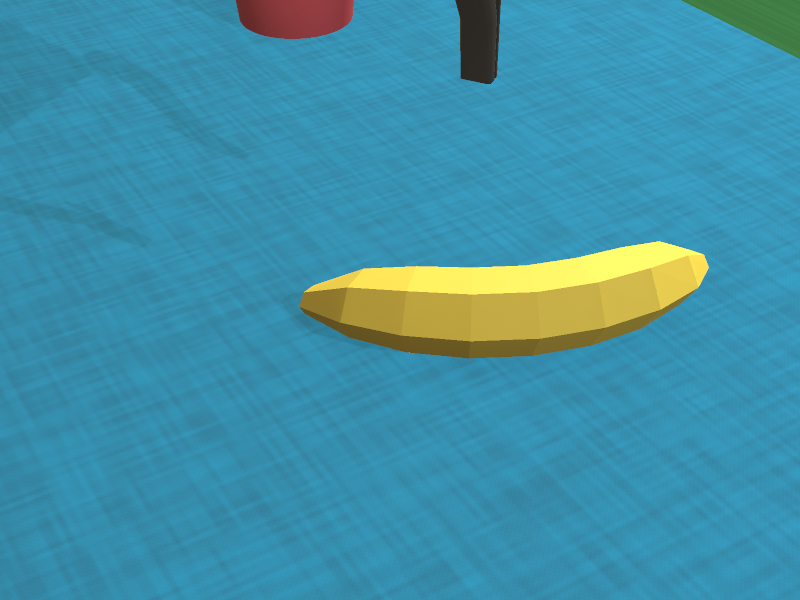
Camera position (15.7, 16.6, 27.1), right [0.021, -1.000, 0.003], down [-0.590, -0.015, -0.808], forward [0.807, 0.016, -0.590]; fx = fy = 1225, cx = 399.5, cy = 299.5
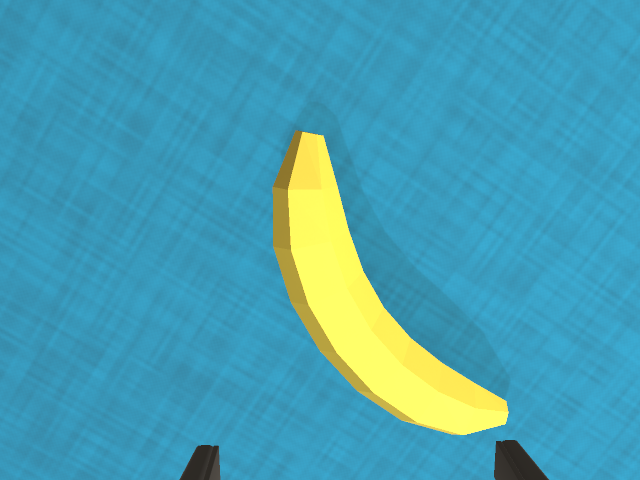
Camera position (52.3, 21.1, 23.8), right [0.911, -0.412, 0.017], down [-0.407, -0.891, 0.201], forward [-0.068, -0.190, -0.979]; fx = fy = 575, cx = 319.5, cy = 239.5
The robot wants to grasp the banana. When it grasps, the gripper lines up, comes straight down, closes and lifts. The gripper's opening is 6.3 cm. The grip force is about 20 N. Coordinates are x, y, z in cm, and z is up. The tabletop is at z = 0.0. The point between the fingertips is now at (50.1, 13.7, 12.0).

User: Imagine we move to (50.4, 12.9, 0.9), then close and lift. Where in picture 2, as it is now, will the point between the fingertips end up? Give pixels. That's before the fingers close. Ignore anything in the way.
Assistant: (351, 321)

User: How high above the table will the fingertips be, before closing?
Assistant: 0.9 cm

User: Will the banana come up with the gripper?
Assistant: Yes

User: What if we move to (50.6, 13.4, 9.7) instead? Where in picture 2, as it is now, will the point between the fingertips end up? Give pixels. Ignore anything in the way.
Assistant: (371, 413)

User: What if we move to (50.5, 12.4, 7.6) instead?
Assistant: (375, 410)
